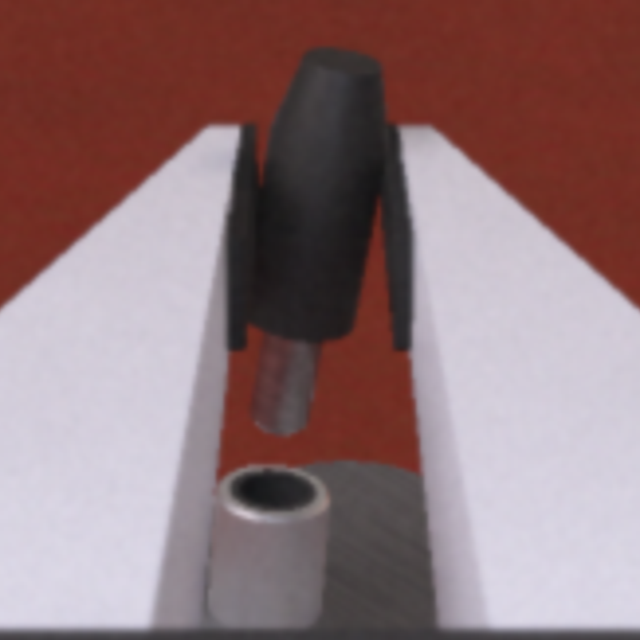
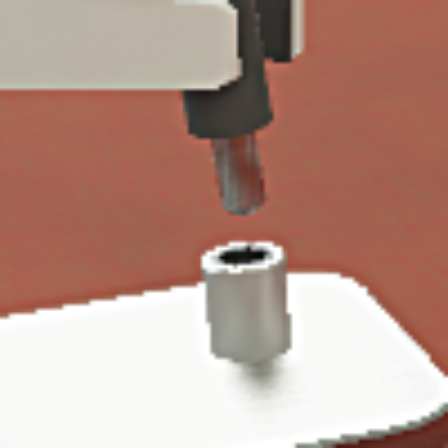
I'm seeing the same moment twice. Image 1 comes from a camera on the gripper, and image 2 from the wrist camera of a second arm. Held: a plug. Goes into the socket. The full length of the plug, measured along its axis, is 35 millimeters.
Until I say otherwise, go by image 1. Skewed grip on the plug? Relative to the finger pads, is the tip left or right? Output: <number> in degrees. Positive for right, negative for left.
-10
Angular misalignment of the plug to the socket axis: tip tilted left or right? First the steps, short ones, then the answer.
Tip at (277, 424)
30 mm back along its center line: (333, 116)
If it were straight, that would be at (300, 108)
The difference has a component of 33.1 px right
At about 11.75 px/mm, that's 33.1 / 11.75 = 2.8 mm
Its back end leans asin(2.8 / 30) = 5° that way, so its tip points left
Final answer: left
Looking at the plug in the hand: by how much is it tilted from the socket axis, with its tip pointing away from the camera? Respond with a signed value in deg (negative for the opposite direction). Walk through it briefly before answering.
Tip at (277, 424)
30 mm back along its center line: (333, 116)
If it were straight, that would be at (300, 108)
The difference has a component of 3.8 px toward the camera
At about 3.4 px/mm, that's 3.8 / 3.4 = 1.1 mm
Its back end leans asin(1.1 / 30) = 2° that way, so its tip points away from the camera
Final answer: 2
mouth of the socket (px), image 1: (273, 490)
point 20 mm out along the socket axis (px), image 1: (288, 287)
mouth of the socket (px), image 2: (243, 256)
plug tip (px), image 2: (245, 208)
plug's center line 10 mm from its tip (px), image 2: (231, 131)
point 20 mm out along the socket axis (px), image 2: (229, 97)
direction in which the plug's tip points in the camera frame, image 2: [0.14, 0.85, 0.51]
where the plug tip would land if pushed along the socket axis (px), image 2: (249, 256)
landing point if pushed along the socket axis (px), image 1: (273, 485)
